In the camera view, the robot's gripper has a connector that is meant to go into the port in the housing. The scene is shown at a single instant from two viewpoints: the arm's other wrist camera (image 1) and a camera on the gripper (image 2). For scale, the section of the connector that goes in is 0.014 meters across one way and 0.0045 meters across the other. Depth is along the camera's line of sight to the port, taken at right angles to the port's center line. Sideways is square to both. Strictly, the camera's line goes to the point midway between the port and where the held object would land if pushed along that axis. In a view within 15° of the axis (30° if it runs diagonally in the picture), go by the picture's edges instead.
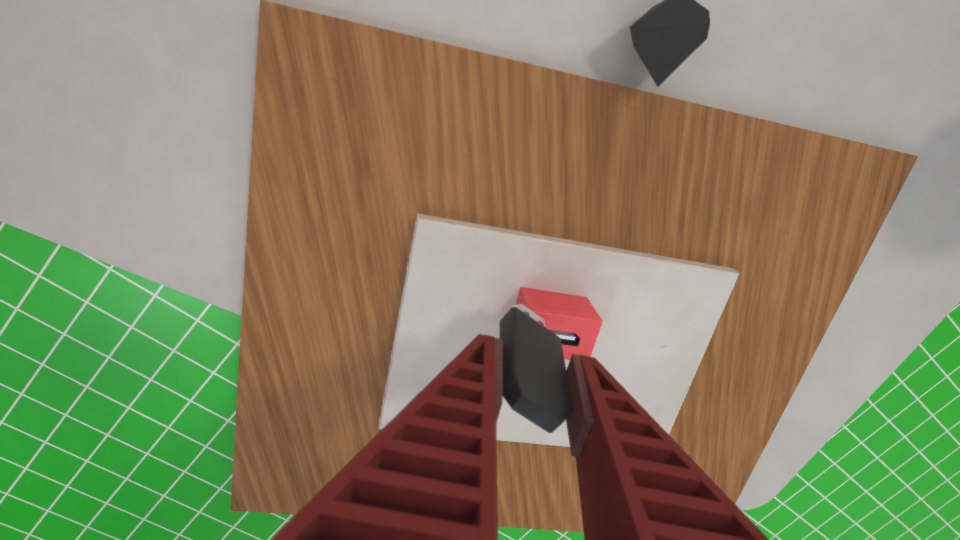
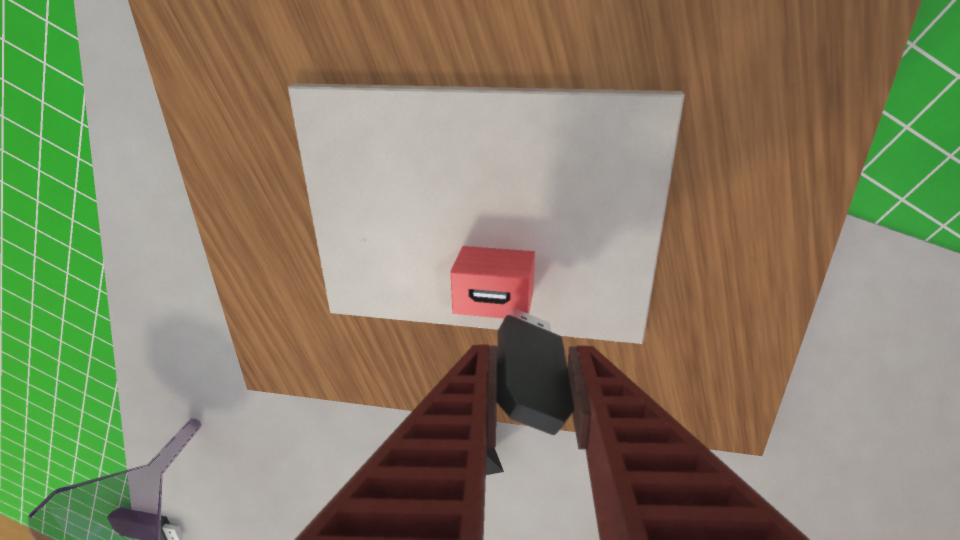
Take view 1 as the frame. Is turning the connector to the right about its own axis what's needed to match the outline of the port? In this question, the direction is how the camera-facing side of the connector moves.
no
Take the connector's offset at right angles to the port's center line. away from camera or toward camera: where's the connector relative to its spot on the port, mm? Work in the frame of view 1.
toward camera, 14.2 mm
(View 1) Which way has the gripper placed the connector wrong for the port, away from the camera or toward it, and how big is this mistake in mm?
Toward the camera, 14.2 mm.
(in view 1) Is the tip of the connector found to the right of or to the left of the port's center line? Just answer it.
left
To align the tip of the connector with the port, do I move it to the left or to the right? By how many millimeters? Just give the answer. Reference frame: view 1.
6.8 mm right
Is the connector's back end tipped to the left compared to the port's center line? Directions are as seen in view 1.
yes
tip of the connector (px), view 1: [529, 316]
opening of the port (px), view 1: [560, 337]
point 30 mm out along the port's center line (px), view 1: [586, 388]
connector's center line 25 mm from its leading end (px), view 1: [532, 358]
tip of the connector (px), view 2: [528, 320]
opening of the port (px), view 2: [489, 296]
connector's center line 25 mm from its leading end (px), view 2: [532, 362]
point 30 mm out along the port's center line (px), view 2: [471, 350]
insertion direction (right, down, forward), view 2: [0.19, -0.49, 0.85]
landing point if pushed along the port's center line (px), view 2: [529, 318]
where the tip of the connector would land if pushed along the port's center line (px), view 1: [528, 314]
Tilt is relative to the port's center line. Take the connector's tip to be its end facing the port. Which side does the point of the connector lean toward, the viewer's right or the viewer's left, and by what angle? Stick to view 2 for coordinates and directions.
The viewer's left, 8°
